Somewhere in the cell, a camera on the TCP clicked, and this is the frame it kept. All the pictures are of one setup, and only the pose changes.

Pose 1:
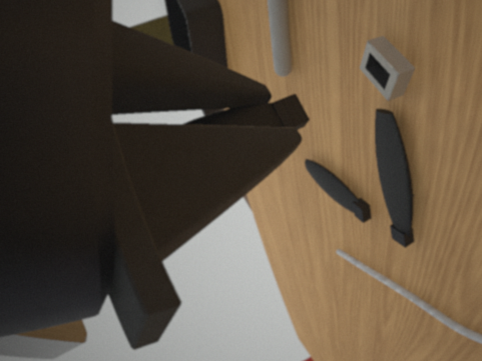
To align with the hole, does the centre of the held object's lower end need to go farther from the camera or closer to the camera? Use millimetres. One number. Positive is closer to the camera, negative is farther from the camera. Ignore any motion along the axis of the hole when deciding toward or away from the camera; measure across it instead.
+4
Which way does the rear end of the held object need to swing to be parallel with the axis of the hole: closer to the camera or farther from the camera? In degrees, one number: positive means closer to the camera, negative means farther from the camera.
-1
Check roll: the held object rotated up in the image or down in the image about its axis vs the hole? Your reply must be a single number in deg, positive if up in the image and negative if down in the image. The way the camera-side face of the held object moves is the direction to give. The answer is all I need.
-19
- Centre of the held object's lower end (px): (300, 109)
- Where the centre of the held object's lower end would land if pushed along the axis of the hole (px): (374, 82)

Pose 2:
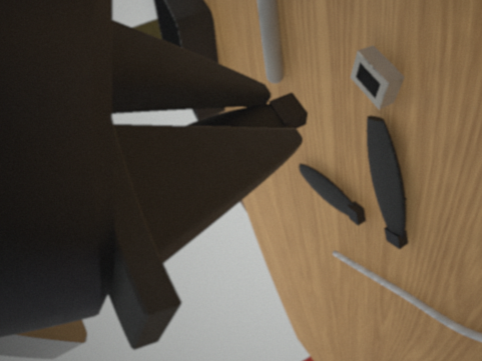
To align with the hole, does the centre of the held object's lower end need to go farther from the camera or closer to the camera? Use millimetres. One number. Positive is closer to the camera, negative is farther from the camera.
0
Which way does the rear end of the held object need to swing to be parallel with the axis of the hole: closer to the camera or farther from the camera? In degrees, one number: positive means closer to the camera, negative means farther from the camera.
0
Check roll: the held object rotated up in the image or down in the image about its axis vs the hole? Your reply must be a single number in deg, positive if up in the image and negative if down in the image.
0
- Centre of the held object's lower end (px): (299, 108)
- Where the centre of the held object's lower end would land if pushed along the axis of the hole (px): (367, 80)

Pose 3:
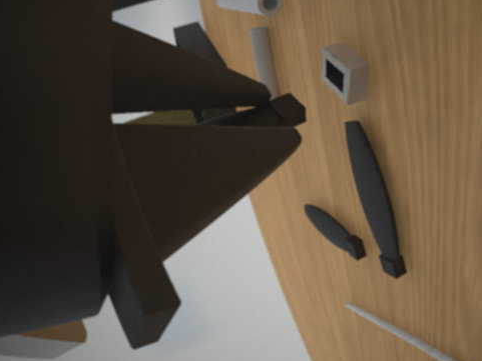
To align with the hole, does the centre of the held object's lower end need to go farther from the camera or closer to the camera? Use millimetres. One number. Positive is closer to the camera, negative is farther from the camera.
-1
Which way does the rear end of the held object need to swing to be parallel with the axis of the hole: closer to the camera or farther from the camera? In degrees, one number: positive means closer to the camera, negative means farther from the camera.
-3
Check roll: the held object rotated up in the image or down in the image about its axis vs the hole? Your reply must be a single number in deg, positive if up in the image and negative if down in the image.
-1
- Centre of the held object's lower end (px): (298, 106)
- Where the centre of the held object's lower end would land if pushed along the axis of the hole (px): (341, 93)

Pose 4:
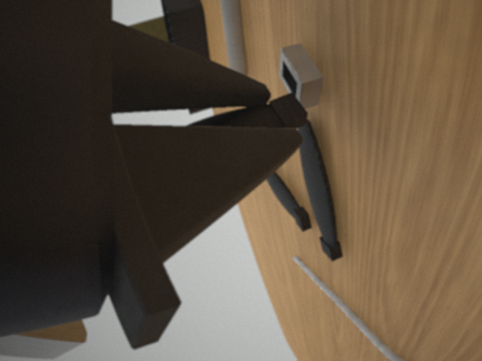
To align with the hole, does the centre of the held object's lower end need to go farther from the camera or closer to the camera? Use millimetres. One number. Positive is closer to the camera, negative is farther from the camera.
-8
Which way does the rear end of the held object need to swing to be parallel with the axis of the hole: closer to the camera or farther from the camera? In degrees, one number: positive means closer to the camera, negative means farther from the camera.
-3
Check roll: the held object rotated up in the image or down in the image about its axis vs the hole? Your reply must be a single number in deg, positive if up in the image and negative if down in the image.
0
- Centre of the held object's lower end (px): (299, 108)
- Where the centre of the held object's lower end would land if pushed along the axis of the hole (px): (305, 106)

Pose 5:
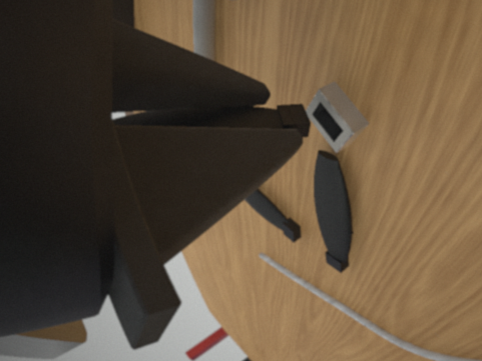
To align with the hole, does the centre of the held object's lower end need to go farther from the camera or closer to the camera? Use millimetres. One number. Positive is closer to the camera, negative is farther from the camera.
+1
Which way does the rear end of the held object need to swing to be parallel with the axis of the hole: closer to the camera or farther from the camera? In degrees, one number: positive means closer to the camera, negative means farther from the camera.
+15
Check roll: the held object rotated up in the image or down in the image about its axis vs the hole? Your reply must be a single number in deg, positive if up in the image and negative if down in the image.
+22
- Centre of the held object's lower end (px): (305, 120)
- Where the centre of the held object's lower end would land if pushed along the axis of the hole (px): (319, 112)

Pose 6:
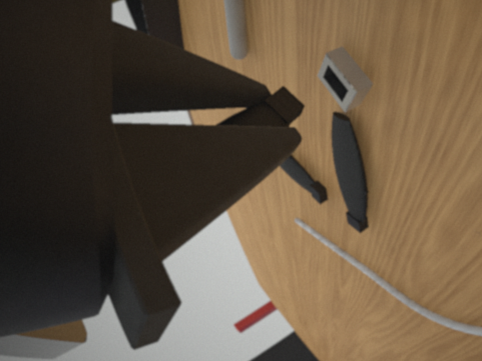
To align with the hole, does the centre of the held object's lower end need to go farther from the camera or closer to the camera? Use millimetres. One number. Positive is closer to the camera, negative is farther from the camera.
-1
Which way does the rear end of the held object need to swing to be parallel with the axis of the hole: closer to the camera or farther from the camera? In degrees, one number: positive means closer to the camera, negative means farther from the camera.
-6
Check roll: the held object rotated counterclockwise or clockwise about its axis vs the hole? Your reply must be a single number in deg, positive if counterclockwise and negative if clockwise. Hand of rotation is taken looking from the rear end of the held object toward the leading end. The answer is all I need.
-2
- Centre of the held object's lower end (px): (292, 99)
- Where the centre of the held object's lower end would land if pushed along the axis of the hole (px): (335, 79)

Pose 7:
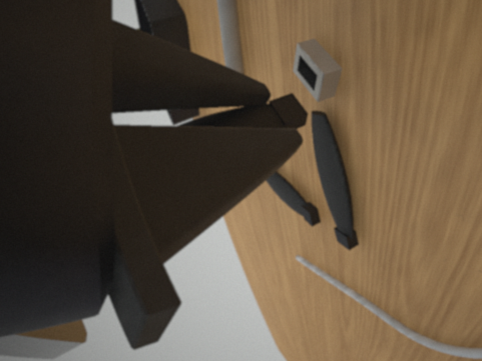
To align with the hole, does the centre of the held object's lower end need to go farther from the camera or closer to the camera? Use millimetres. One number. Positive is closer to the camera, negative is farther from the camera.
-9
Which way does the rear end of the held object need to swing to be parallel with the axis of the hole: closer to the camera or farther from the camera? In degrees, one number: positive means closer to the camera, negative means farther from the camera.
0
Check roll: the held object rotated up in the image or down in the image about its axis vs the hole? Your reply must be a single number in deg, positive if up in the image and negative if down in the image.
-1
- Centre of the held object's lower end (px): (299, 108)
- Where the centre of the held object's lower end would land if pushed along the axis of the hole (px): (328, 97)

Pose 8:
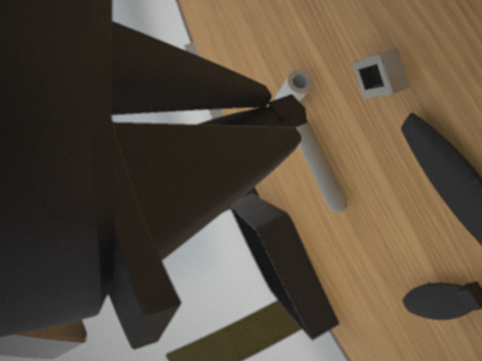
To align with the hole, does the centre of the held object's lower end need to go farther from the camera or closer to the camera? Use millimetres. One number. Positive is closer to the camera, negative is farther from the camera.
+6
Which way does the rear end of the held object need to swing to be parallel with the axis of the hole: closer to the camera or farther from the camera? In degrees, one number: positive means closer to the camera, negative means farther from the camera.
+3
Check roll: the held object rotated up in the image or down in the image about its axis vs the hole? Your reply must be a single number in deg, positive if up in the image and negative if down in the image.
-34
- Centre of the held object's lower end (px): (299, 107)
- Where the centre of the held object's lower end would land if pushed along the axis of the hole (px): (362, 84)
